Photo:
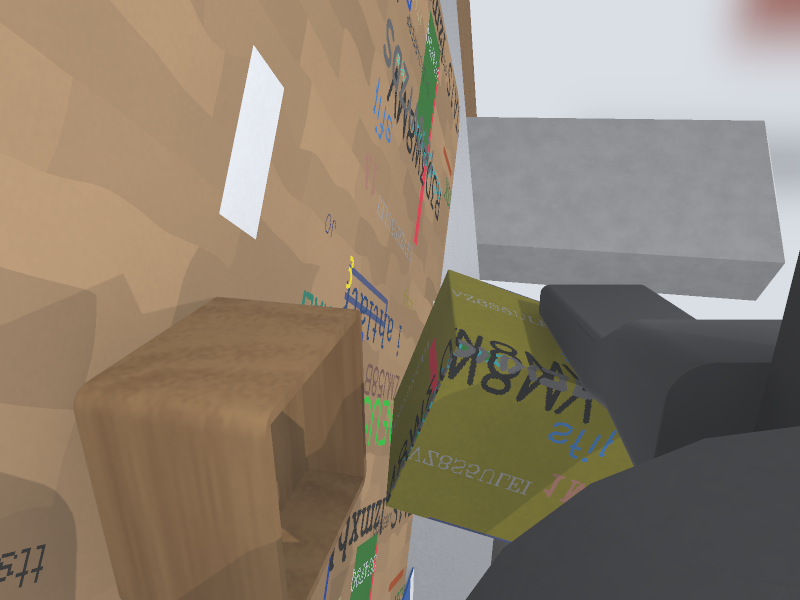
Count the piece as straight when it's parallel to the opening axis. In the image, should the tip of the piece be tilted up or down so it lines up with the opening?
down
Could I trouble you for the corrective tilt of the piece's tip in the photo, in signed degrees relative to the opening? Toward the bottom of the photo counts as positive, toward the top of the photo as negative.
+10°
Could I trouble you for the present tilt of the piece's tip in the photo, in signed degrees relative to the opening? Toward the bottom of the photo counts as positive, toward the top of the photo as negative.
-10°
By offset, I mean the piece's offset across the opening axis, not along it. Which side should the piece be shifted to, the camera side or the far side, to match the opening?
The camera side, 12.3 mm.
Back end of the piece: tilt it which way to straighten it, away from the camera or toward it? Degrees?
Toward the camera, 22°
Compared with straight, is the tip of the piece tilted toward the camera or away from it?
The tip is tilted 22° toward the camera.
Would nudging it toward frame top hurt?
Yes
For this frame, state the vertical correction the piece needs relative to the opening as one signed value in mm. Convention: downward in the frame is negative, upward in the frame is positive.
-12.8 mm
